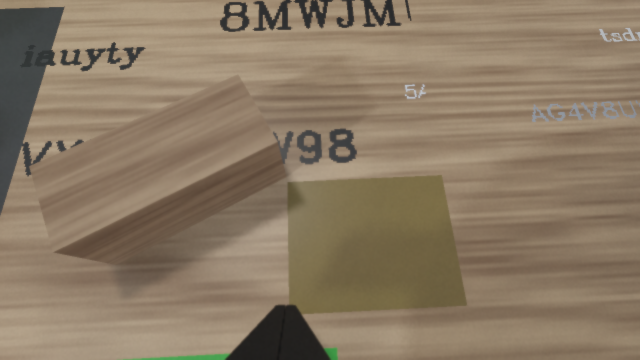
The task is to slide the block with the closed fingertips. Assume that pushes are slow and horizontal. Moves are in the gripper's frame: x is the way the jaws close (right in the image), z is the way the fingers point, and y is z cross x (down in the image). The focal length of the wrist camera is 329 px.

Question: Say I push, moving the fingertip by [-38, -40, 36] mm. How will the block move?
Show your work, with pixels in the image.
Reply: The push goes from [286, 310] to [186, 150].
In the image, it goes mostly up.
The center of mass is at [175, 172].
The push's line passes right of the center of mass.
Pushing up, right of the center of mass, turns it counterclockwise.
Answer: It slides, and turns counterclockwise by about 20° (seen from above).

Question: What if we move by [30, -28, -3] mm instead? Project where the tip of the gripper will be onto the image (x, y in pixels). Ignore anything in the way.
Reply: [394, 234]
